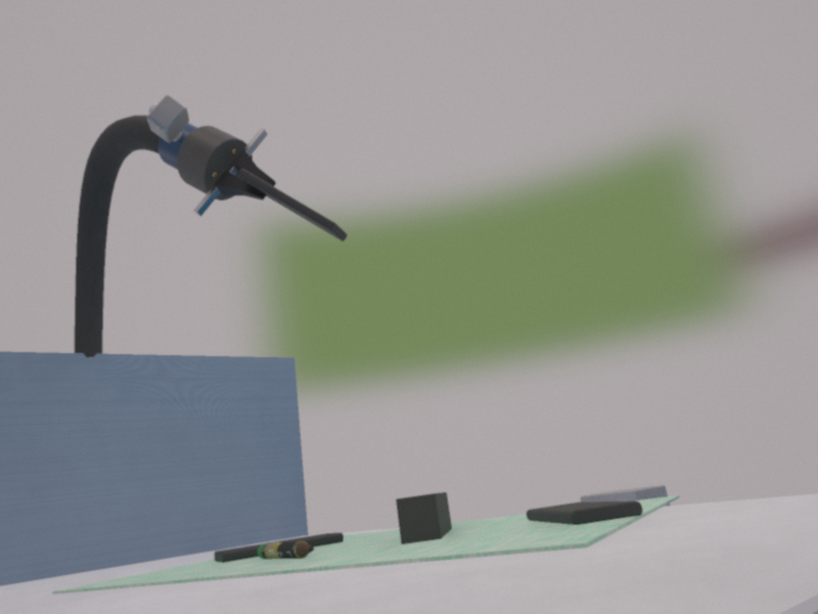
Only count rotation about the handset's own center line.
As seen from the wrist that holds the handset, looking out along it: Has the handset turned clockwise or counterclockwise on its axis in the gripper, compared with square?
Clockwise
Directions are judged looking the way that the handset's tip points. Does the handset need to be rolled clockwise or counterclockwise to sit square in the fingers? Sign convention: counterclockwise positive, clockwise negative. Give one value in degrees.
12
